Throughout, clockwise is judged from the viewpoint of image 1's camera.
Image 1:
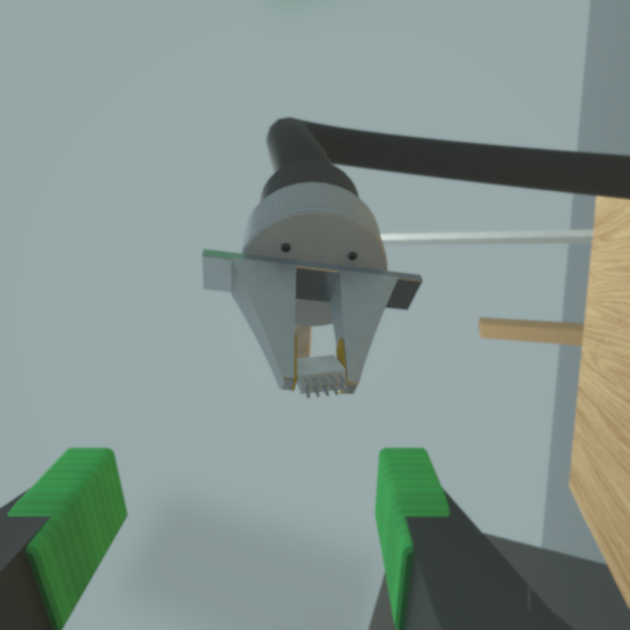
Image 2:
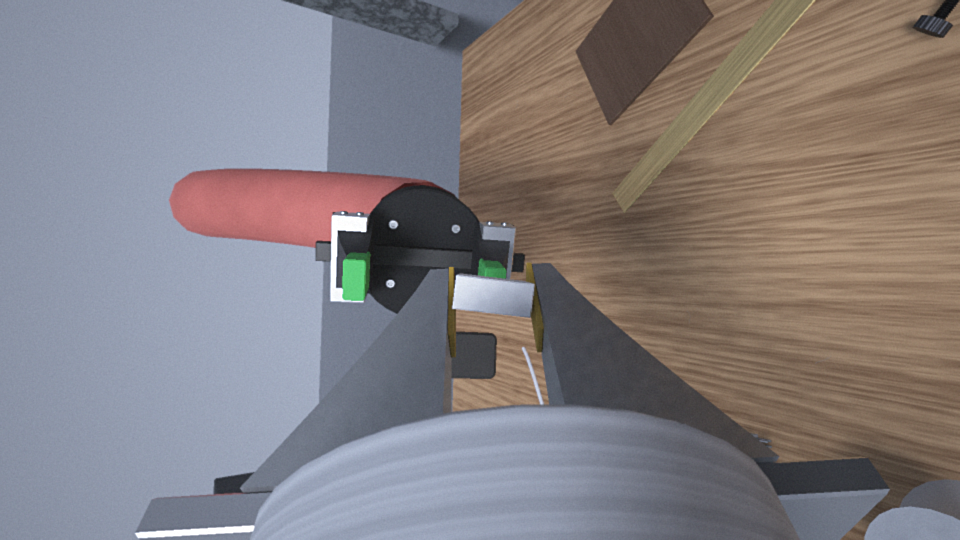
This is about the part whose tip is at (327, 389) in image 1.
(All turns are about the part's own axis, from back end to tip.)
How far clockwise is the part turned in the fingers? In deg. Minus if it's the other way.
-10.0
